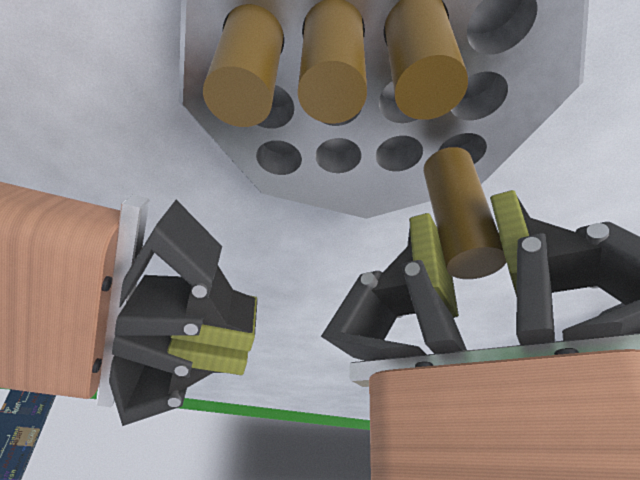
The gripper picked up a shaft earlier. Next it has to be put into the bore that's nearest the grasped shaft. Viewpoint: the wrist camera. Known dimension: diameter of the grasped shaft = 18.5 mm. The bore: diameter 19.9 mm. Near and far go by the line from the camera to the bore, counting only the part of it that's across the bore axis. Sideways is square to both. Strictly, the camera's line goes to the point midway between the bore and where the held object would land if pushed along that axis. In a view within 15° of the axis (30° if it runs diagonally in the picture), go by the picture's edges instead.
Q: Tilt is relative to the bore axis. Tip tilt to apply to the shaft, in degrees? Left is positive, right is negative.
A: -2°
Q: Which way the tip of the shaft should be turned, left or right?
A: It should be turned to the right.
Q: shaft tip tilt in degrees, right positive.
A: -2
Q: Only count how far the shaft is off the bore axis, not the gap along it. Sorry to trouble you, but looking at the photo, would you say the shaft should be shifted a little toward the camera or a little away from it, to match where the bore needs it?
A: away
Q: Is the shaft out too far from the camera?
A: No
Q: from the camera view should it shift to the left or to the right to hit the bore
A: to the right
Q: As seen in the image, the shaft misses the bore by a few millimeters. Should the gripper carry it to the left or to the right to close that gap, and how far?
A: To the right, 6.5 mm
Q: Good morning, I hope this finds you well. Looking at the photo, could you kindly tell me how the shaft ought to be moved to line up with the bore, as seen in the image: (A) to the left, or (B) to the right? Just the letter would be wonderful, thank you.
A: B
